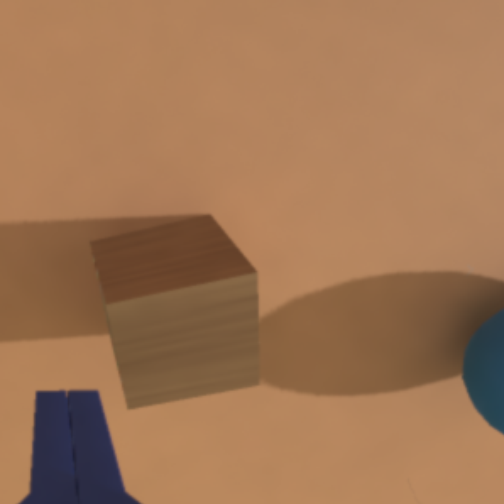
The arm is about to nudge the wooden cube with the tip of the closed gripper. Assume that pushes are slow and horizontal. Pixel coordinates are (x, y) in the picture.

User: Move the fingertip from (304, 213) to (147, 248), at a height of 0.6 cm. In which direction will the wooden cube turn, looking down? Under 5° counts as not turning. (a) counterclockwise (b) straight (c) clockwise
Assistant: a

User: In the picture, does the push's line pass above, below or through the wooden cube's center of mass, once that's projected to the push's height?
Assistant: Above it

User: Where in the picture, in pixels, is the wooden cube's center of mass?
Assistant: (169, 309)

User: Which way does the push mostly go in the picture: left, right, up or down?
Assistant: left
